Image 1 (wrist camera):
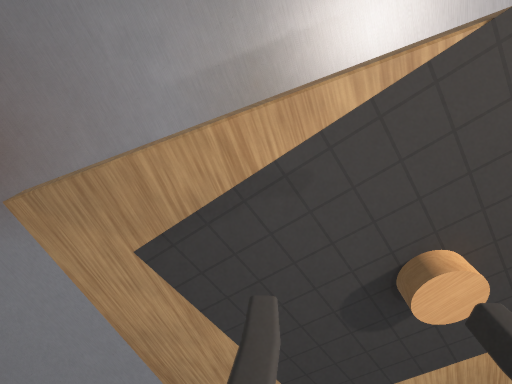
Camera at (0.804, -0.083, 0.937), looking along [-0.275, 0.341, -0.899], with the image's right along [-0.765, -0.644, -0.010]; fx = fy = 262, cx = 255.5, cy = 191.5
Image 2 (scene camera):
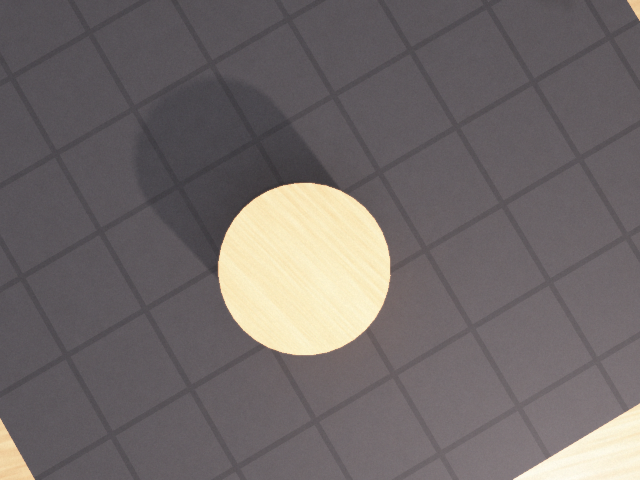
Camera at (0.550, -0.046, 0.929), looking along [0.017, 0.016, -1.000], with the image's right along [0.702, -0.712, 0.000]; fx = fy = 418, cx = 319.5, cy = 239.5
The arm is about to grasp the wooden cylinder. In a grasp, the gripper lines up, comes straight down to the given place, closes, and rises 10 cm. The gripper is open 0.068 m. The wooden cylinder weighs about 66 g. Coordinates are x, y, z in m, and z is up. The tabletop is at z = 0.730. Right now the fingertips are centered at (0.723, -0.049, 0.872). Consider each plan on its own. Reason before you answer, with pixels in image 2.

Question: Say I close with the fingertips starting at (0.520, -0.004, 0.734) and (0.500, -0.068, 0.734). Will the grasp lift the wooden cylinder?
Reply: Open fingertips: (210, 231) and (279, 360)
Their height above the table: 0.004 m
Way in: clear.
The fingers overlap it by 0.025 m from their tips.
They meet a corner or a slope.
That's too steep for friction to hold.
Answer: No.

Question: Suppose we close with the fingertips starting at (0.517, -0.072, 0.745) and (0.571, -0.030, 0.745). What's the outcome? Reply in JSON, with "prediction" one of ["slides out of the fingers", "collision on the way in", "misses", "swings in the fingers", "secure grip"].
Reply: Open fingertips: (308, 345) and (326, 190)
Their height above the table: 0.015 m
Way in: a finger hits the wooden cylinder at (326, 185).
Answer: {"prediction": "collision on the way in"}
